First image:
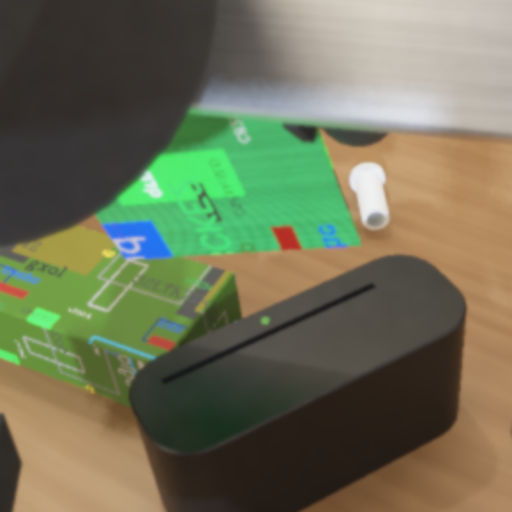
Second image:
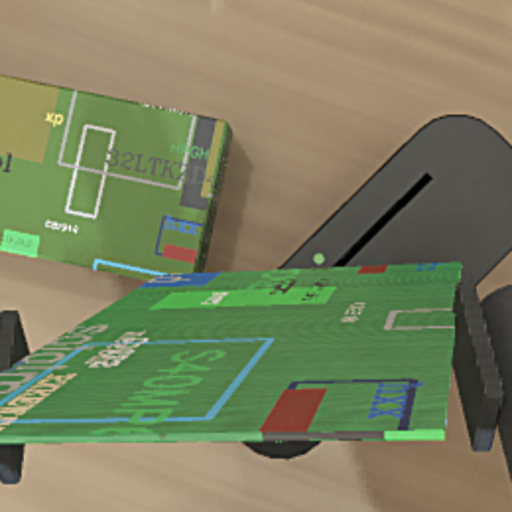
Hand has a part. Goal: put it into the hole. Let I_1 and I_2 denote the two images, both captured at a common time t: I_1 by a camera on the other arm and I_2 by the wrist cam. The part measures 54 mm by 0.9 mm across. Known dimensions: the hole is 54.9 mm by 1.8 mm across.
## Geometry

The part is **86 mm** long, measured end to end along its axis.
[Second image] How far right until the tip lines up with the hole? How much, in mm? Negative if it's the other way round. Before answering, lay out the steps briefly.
Tip at [305, 270], hole at [332, 272]
Gap along the axis ≈ 22.7 mm
Pushed straight in, it lands at [303, 269]
Its miss has a component of 28.1 px left
Scale that way ≈ 5.05 px/mm
Offset = 28.1 / 5.05 = 5.6 mm
Final answer: 5.6
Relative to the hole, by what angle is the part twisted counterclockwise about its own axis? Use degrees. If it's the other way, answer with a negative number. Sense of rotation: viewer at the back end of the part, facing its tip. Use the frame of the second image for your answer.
-41
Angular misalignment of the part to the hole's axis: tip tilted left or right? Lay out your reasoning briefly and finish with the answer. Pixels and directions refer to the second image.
Tip at [305, 270]
50 mm back along its center line: [241, 342]
If it were straight, that would be at [312, 275]
The difference has a component of 71.3 px left
At about 7.79 px/mm, that's 71.3 / 7.79 = 9.2 mm
Its back end leans asin(9.2 / 50) = 11° that way, so its tip points right
Final answer: Right
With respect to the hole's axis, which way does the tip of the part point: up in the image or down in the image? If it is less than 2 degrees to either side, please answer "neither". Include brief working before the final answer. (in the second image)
Tip at [305, 270]
50 mm back along its center line: [241, 342]
If it were straight, that would be at [312, 275]
The difference has a component of 67.6 px down in the image
At about 7.88 px/mm, that's 67.6 / 7.88 = 8.6 mm
Its back end leans asin(8.6 / 50) = 10° that way, so its tip points up in the image
Final answer: Up
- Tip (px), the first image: [238, 252]
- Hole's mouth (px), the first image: [272, 331]
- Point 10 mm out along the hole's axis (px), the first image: [268, 300]
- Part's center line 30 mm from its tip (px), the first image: [183, 150]
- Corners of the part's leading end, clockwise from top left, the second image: [166, 274], [452, 262], [453, 267], [167, 279]
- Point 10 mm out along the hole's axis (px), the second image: [334, 273]
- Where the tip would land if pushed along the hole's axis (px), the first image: [250, 326]
